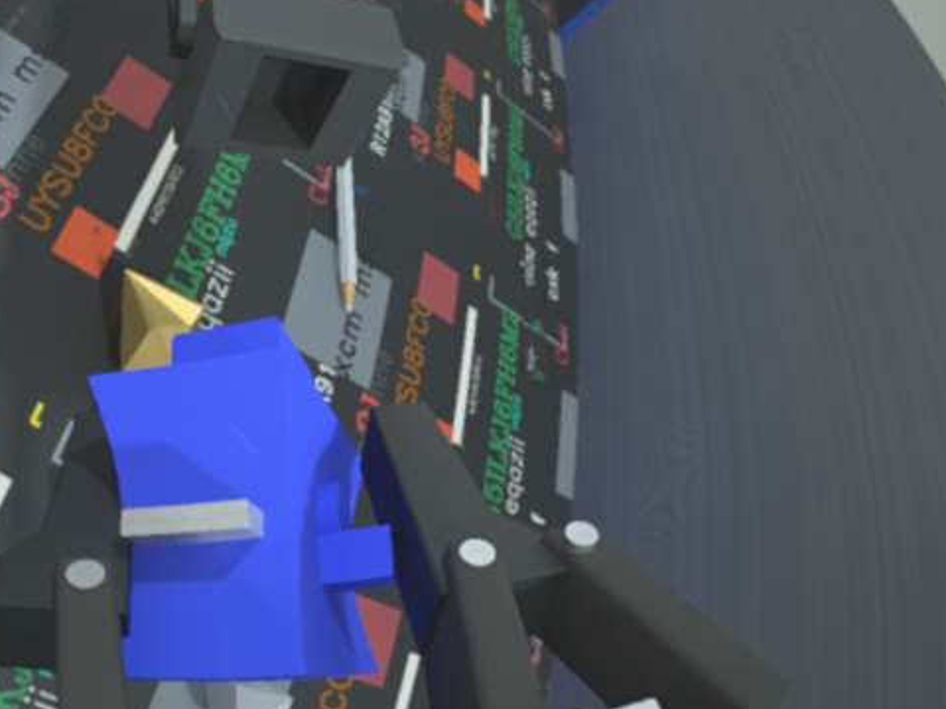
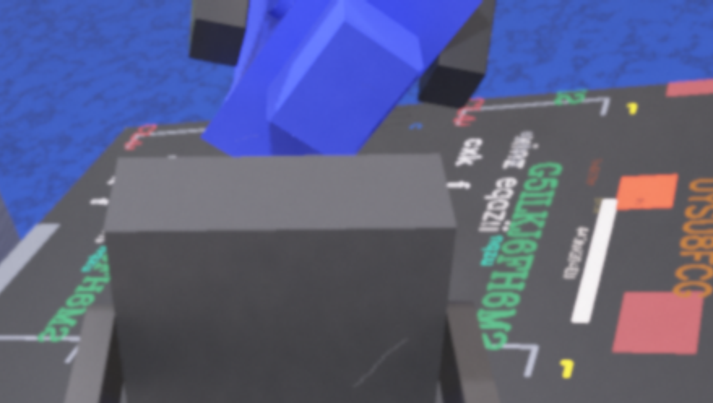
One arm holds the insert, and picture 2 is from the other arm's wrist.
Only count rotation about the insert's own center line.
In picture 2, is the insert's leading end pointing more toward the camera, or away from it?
Toward

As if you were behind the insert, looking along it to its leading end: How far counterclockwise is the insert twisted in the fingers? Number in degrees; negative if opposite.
23

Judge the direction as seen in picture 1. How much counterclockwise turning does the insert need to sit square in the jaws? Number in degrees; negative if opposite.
-23
